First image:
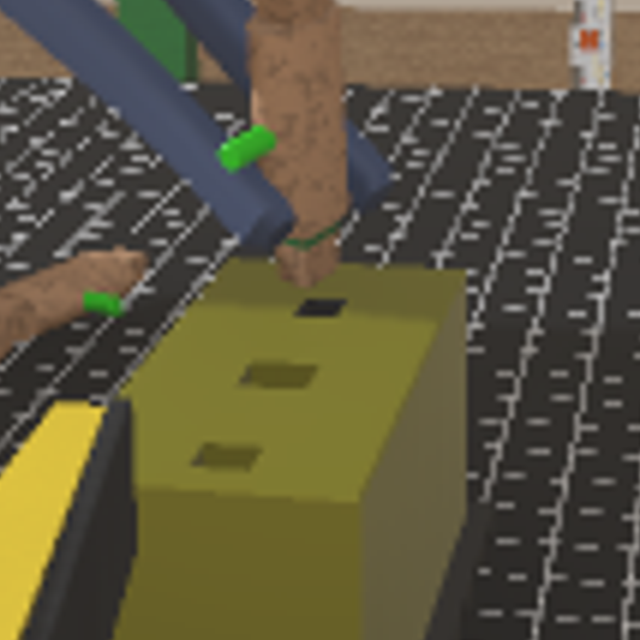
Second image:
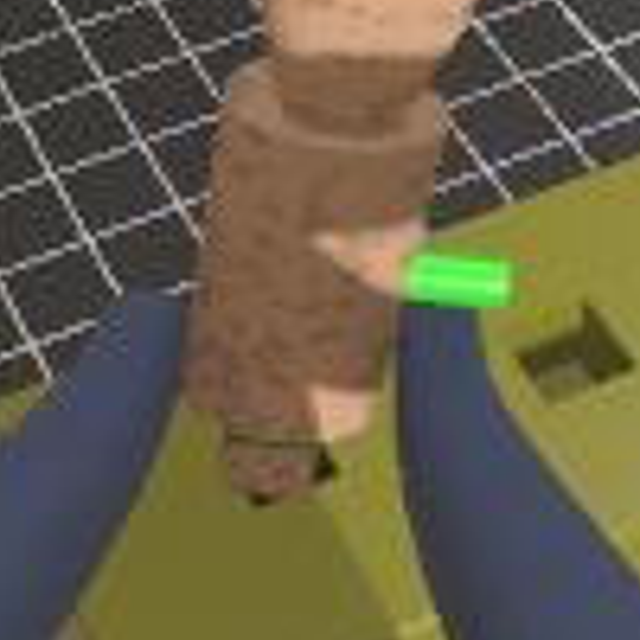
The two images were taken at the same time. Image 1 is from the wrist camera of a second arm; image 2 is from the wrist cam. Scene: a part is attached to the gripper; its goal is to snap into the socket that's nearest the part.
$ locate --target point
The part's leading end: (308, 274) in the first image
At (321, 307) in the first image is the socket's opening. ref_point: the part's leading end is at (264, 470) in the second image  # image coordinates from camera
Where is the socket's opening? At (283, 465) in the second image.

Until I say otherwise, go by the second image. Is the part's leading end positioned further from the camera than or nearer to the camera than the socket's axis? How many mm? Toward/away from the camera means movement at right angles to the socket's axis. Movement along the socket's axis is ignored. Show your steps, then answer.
The second image: bottom at (264, 470), socket at (283, 465)
The first image: bottom at (308, 274), socket at (321, 307)
Let g be the gap along the axis, d the offset away from the second image's camera, and s the offset to the right in the second image
s ≈ -1.5 mm
In the second image it looks -0.3 mm out along the axis: 0.57 g + 0.82 d + 0.01 s = -0.3
In the first image it looks 4.5 mm out along the axis: 0.95 g - 0.18 d - 0.27 s = 4.5
Solving: g = 3.8 mm, d = -3.0 mm
=> 3.0 mm nearer
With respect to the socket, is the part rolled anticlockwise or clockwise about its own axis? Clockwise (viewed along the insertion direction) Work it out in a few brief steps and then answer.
Across its bottom, its midline runs from (220, 466) to (307, 475)
Matched to the socket, that would run from (224, 481) to (303, 459)
So it's rolled about 27° clockwise
=> Clockwise
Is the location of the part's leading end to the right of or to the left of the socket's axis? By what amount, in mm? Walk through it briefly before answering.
Bottom at (264, 470), socket at (283, 465)
Gap along the axis ≈ 3.7 mm
Pushed straight in, it lands at (266, 497)
Its miss has a component of 19.5 px to the left
Scale that way ≈ 12.64 px/mm
Offset = 19.5 / 12.64 = 1.5 mm
=> 1.5 mm left
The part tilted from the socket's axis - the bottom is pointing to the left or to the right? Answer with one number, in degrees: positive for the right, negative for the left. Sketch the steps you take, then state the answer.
Bottom at (264, 470)
30 mm back along its center line: (320, 186)
If it were straight, that would be at (245, 209)
The difference has a component of 76.5 px to the right
At about 15.11 px/mm, that's 76.5 / 15.11 = 5.1 mm
Its back end leans asin(5.1 / 30) = 10° that way, so its bottom points to the left
=> -10
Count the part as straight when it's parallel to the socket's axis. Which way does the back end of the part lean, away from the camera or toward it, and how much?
Away from the camera, 4 degrees.
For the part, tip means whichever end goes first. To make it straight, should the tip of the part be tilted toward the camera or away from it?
The tip should be tilted 4° away from the camera.
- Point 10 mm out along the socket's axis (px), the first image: (320, 236)
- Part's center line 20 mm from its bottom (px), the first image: (300, 139)
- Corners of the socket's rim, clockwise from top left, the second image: (229, 456), (308, 424), (338, 473), (257, 506)
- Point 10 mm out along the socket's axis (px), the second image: (279, 389)
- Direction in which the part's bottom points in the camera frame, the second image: [-0.17, 0.71, 0.69]
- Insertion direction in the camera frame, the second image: [-0.01, 0.65, 0.76]
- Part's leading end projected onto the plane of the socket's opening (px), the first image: (309, 300)
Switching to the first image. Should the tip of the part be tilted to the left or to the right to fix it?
The tip should be tilted to the left.
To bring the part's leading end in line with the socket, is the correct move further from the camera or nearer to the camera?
Nearer
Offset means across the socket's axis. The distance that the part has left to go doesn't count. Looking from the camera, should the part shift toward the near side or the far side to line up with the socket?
Near side
